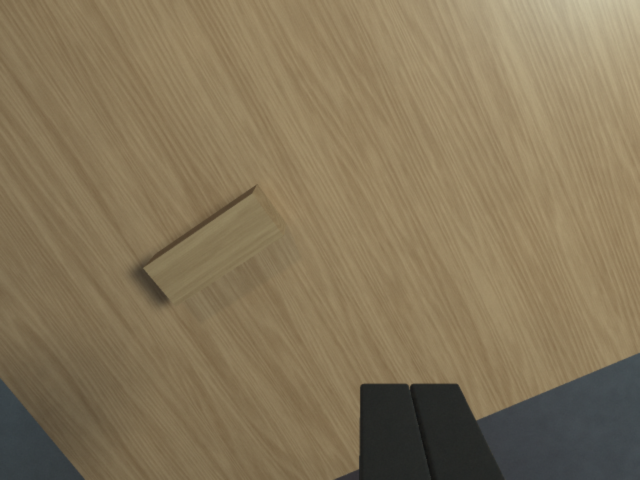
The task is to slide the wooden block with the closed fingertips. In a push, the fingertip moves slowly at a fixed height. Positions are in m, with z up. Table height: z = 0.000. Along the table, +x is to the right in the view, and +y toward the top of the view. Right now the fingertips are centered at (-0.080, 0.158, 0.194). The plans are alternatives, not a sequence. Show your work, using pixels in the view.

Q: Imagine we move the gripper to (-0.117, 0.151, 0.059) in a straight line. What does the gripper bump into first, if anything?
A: Path of the gripper's tip: (407, 428) to (279, 237)
Height above the table: 0.194 m to 0.059 m
Nothing is in the way.
Answer: Nothing

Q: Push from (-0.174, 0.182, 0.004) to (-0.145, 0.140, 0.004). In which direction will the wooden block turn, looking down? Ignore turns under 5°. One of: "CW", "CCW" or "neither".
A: Center of mass: (216, 245)
Path: (176, 144) to (236, 223)
Looking along the push, its line passes 0.014 m left of the center of mass.
Pushing on the left turns it clockwise.
Answer: CW

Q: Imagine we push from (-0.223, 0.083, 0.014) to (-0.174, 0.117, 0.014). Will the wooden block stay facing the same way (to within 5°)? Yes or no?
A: Center of mass: (216, 245)
Path: (98, 325) to (182, 269)
The line of the push goes through the center of mass.
That leaves almost no lever to turn it.
Answer: Yes
